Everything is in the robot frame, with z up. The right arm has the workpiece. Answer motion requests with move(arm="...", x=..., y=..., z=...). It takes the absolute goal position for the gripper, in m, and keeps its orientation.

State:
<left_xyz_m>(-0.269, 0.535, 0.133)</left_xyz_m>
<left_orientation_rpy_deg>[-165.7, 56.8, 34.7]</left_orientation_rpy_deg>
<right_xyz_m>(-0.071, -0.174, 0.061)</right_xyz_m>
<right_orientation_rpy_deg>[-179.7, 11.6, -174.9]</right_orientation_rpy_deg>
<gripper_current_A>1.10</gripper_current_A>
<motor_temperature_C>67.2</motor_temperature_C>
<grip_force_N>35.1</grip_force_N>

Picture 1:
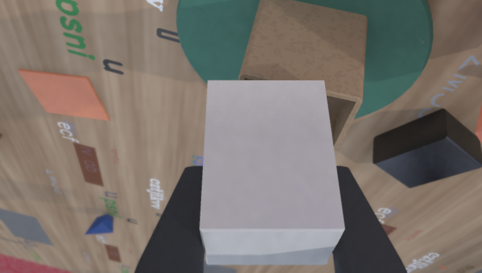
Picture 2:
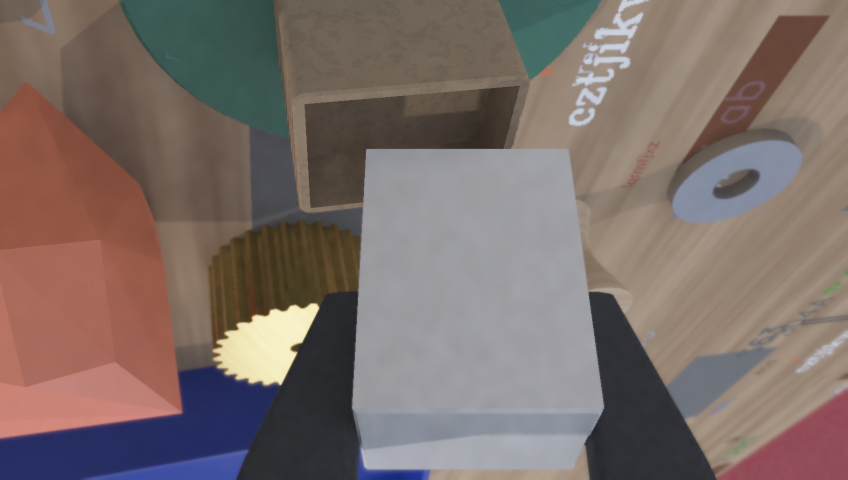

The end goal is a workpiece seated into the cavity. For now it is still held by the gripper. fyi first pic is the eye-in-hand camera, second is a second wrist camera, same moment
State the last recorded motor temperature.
67.2 C
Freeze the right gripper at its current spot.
move(arm="right", x=-0.071, y=-0.174, z=0.061)
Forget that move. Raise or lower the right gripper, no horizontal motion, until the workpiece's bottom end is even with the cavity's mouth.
move(arm="right", x=-0.071, y=-0.174, z=0.057)
